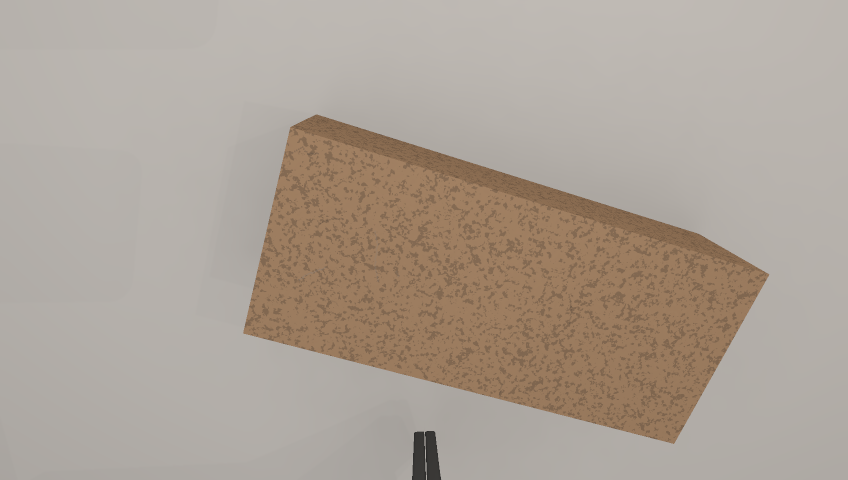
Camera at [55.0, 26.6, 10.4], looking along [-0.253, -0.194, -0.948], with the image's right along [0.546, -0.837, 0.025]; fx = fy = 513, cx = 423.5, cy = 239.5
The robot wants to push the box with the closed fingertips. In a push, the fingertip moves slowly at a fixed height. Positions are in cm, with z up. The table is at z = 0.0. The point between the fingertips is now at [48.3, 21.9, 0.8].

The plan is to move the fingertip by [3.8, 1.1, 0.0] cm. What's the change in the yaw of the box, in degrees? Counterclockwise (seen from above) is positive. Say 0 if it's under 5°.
0
